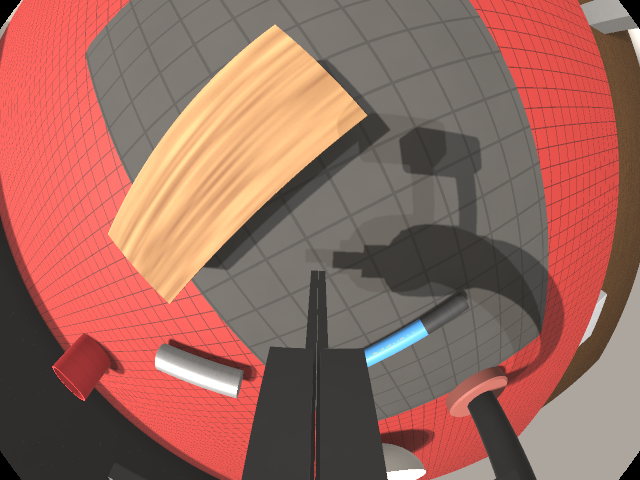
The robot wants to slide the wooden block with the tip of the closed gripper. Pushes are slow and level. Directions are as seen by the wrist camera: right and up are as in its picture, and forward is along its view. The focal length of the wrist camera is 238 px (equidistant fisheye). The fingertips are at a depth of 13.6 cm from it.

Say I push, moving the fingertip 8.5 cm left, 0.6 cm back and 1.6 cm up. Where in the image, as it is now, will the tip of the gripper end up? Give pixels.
(180, 251)

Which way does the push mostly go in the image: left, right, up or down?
left

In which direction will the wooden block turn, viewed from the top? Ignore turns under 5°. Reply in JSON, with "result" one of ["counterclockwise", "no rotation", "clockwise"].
{"result": "clockwise"}
